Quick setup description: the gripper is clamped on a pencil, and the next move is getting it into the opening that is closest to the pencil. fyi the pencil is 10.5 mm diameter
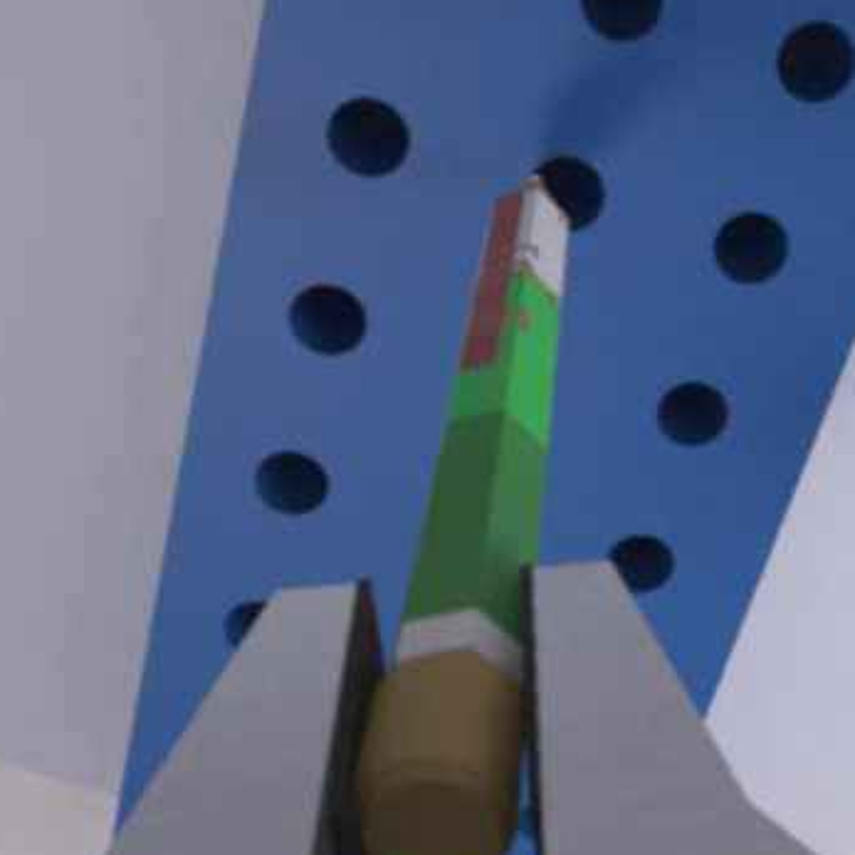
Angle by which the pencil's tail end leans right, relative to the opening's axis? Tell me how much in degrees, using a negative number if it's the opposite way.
-2
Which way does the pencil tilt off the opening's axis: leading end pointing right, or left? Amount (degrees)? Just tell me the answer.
right, 2°
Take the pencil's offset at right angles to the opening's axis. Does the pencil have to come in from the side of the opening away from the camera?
No
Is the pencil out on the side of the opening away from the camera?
No
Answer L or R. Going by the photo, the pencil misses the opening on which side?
L
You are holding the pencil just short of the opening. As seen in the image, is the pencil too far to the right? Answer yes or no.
No
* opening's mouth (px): [565, 194]
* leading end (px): [534, 178]
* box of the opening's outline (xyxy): [526, 156, 604, 232]
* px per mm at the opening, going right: 7.2
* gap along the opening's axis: 3 mm
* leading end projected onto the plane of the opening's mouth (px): [535, 171]
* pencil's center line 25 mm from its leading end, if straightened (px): [533, 240]
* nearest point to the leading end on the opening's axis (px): [565, 202]
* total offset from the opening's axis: 5 mm
